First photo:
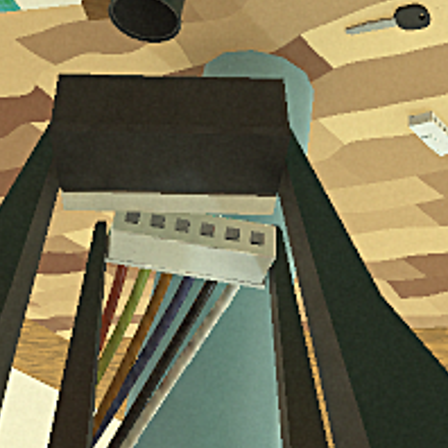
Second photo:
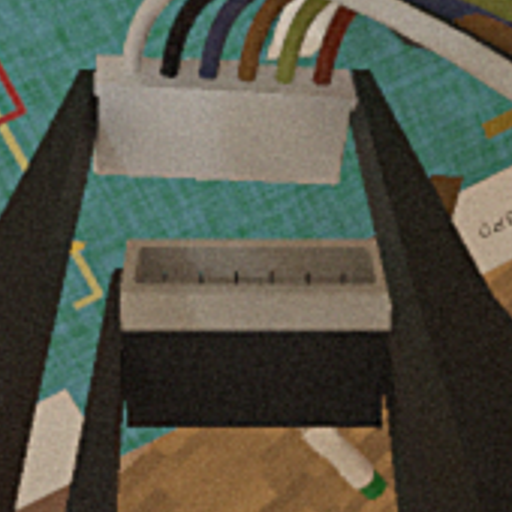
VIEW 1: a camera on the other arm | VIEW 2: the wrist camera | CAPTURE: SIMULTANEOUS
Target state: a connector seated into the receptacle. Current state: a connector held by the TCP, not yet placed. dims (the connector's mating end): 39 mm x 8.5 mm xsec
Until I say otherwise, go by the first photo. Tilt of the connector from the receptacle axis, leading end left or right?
Right

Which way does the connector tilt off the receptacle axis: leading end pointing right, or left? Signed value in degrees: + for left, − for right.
-7

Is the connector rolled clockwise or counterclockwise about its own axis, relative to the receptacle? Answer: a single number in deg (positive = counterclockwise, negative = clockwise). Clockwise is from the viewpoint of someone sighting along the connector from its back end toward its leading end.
6

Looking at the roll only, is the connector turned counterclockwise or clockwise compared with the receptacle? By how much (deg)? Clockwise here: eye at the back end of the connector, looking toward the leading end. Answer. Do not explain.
6° counterclockwise

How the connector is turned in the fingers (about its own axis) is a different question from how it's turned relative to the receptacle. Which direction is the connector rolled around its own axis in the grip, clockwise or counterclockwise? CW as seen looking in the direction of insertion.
Counterclockwise

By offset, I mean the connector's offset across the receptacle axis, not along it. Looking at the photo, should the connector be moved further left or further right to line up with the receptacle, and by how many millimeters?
Further left, 6.4 mm
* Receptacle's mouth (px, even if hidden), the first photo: [168, 184]
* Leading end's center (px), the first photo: [195, 227]
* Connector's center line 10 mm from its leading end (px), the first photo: [188, 247]
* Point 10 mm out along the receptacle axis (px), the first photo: [168, 208]
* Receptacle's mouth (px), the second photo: [254, 265]
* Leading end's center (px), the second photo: [215, 164]
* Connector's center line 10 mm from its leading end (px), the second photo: [222, 111]
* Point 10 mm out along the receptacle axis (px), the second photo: [254, 215]
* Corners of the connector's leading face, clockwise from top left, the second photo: [94, 144], [328, 155], [338, 185], [92, 175]
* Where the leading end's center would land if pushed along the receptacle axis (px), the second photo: [215, 263]
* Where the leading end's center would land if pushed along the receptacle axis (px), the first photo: [198, 183]

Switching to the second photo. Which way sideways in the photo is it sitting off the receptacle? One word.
left

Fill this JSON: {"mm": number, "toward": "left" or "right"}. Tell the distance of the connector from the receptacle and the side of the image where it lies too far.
{"mm": 6.5, "toward": "left"}
